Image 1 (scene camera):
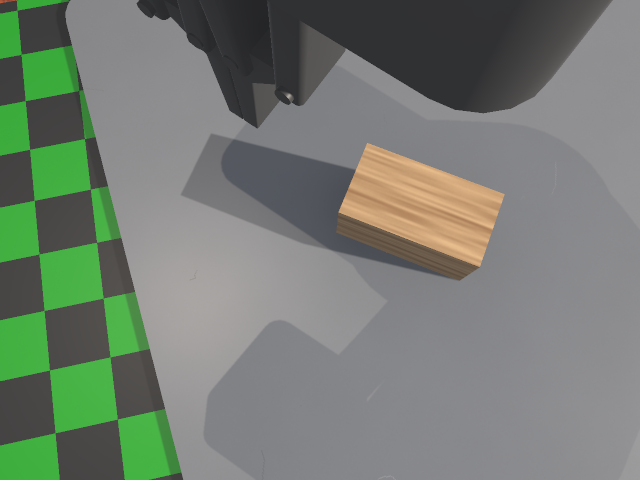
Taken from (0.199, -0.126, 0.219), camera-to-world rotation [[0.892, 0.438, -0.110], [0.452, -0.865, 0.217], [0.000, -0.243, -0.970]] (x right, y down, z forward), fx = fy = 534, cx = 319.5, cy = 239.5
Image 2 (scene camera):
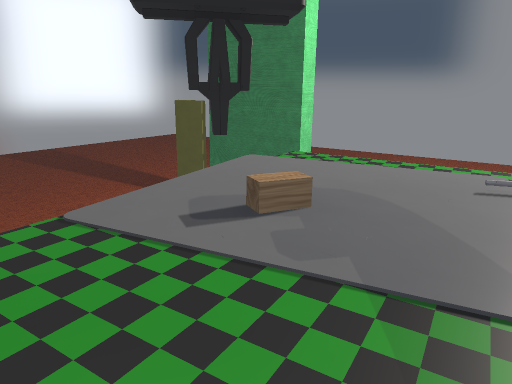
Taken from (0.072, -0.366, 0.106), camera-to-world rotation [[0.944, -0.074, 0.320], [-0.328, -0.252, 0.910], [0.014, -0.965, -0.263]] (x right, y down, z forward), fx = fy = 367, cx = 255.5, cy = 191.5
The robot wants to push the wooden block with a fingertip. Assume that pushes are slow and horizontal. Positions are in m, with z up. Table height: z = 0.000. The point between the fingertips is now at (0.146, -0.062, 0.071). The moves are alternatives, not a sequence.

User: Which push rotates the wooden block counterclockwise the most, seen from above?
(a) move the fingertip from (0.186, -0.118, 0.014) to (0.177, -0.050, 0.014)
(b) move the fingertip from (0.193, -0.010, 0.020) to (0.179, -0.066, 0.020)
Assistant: (b)
